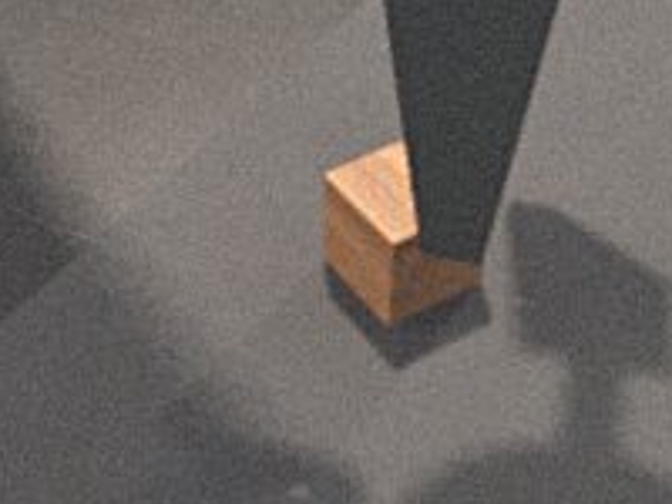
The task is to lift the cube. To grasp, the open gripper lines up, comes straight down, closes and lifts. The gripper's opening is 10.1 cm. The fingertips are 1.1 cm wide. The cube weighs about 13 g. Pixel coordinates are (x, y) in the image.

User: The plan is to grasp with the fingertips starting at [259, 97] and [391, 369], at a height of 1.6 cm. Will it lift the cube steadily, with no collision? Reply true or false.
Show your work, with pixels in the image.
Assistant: Way in: clear.
The fingers overlap it by 1.2 cm from their tips.
They meet a corner or a slope.
That's too steep for friction to hold.
Answer: false
